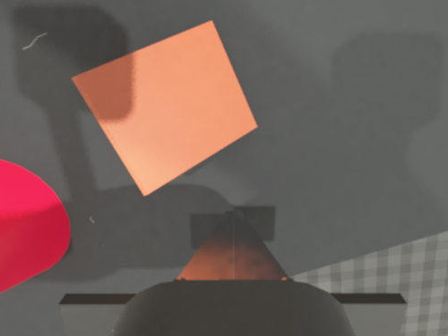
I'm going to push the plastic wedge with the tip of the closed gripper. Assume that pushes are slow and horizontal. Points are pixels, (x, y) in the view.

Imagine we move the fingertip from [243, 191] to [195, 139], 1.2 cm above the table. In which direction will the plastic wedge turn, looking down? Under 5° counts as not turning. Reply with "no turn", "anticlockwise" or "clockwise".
no turn
